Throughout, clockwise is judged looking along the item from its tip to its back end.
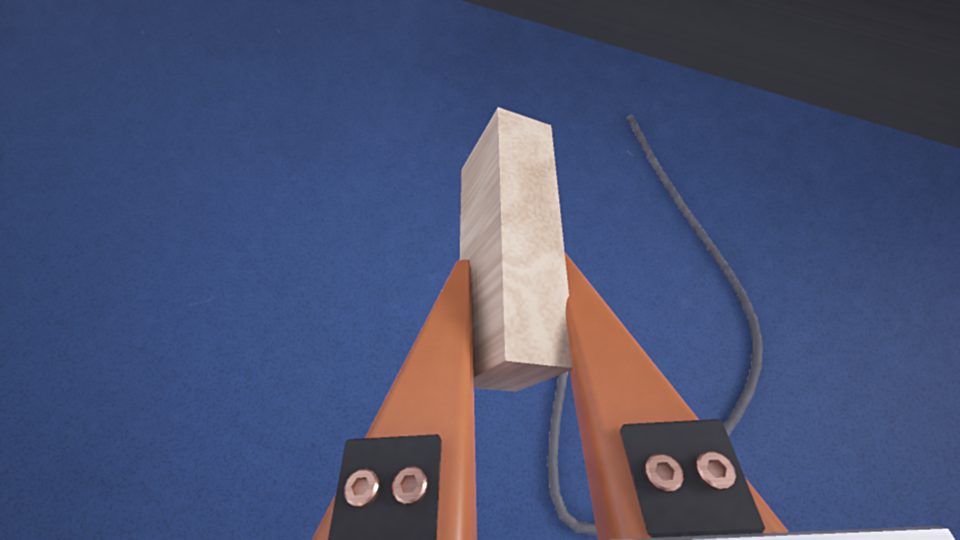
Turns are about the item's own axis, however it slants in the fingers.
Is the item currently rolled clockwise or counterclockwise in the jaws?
Counterclockwise
